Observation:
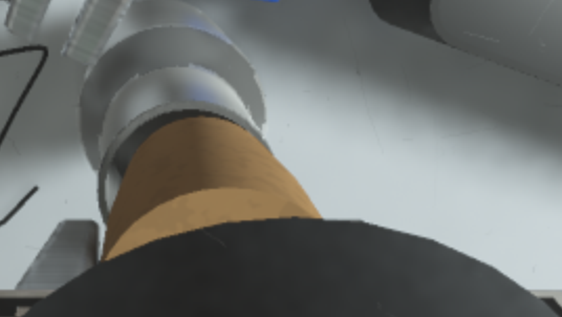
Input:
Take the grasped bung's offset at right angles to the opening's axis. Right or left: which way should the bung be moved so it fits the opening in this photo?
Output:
left
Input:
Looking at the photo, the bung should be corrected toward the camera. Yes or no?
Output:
No
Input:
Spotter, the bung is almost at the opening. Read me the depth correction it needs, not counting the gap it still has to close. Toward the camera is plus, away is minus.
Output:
-5 mm
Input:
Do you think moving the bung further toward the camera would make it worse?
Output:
Yes
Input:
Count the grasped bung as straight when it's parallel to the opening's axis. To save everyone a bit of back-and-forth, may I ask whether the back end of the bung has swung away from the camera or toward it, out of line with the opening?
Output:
Away
